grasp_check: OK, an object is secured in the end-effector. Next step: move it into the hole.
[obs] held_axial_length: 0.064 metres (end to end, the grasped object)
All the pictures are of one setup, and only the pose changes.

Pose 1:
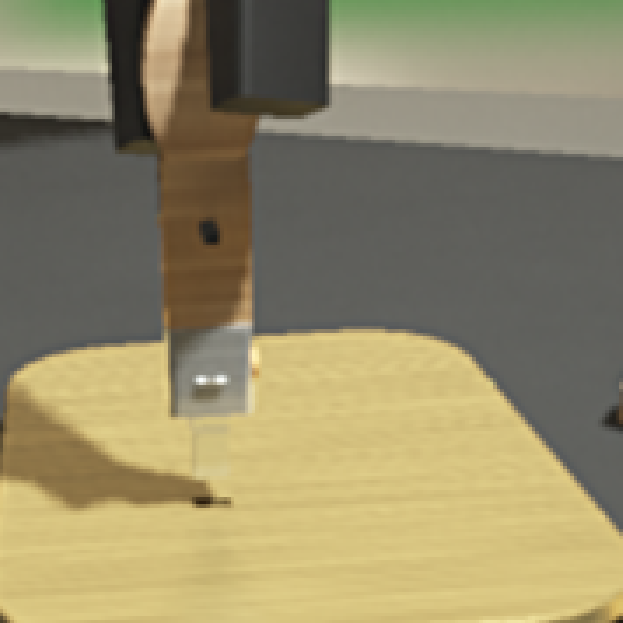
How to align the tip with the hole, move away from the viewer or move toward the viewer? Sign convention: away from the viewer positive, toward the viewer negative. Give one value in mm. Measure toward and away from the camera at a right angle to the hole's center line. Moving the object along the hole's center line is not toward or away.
0

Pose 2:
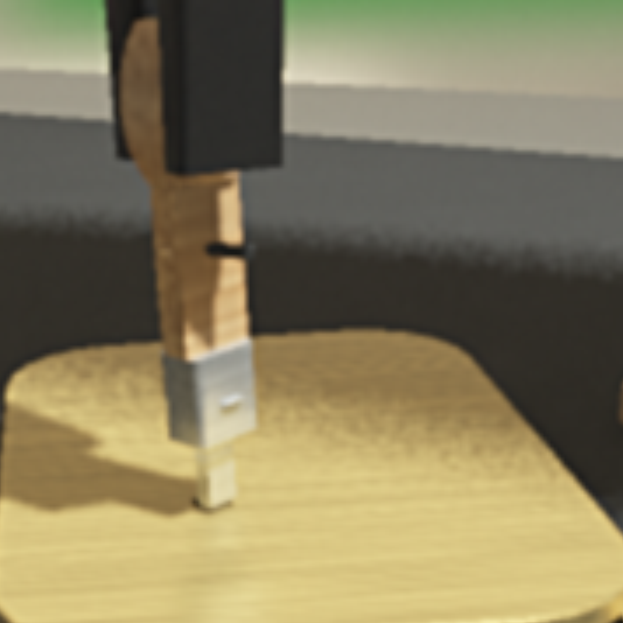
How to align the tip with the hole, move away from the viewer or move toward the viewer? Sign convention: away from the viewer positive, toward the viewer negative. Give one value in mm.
2

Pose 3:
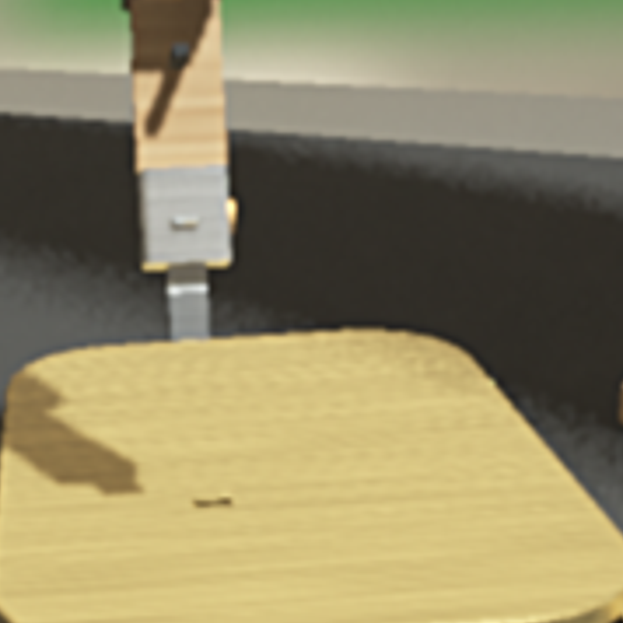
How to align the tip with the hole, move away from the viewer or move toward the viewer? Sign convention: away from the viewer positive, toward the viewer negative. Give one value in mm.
2

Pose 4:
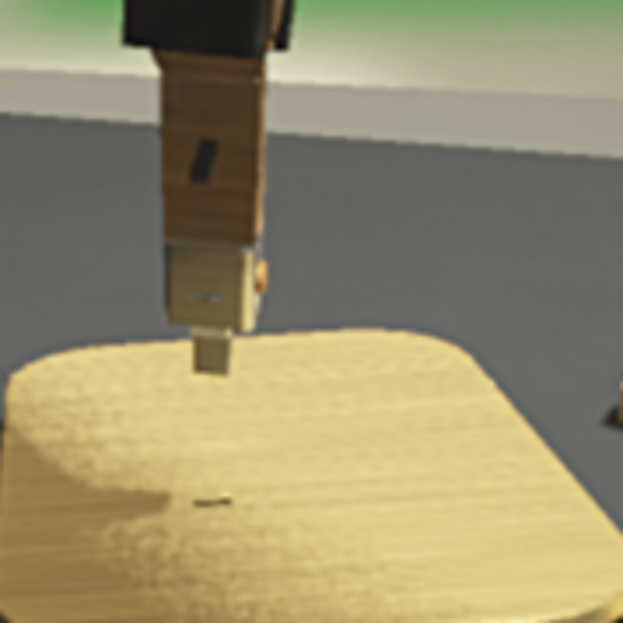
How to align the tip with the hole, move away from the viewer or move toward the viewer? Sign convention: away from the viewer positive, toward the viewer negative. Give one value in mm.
2

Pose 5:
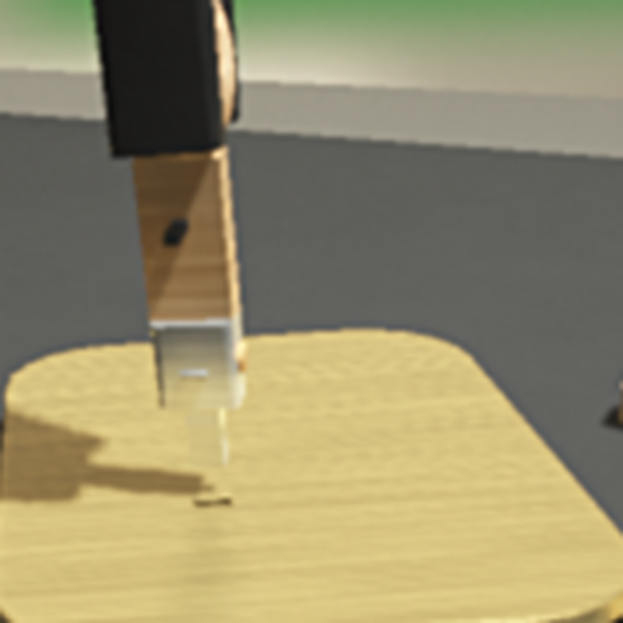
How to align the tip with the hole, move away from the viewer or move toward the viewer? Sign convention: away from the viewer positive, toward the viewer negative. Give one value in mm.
-3

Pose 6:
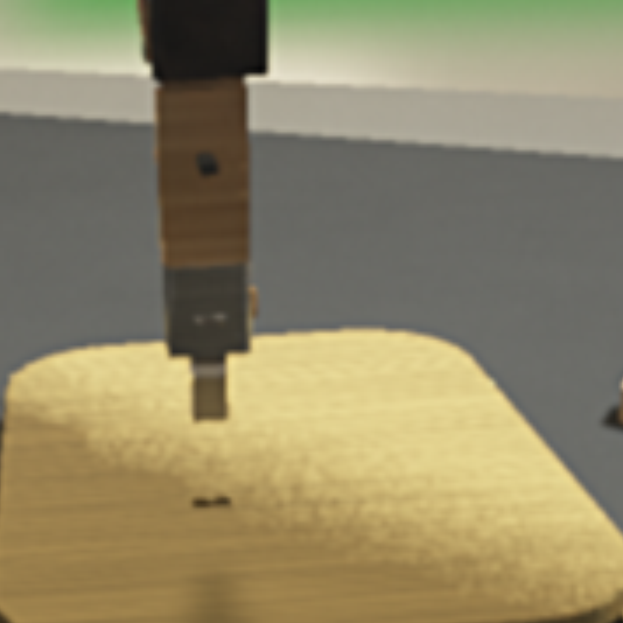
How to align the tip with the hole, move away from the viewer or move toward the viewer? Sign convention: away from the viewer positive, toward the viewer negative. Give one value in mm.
0

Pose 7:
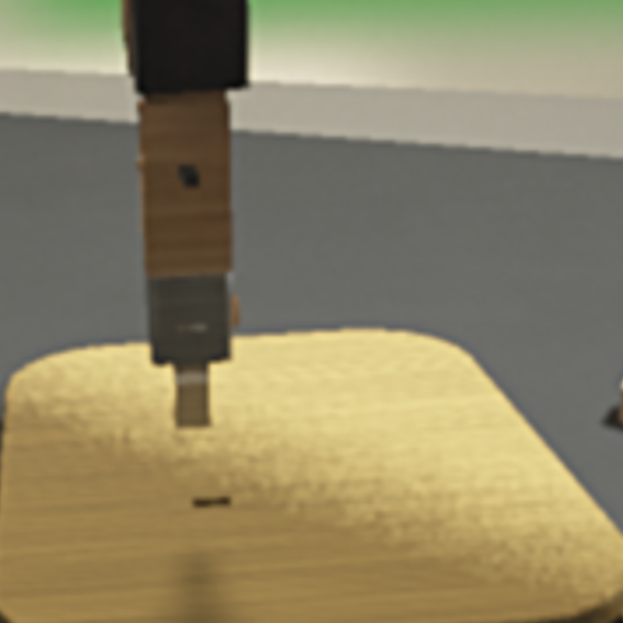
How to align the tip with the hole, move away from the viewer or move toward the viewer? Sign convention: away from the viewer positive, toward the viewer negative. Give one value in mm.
-2
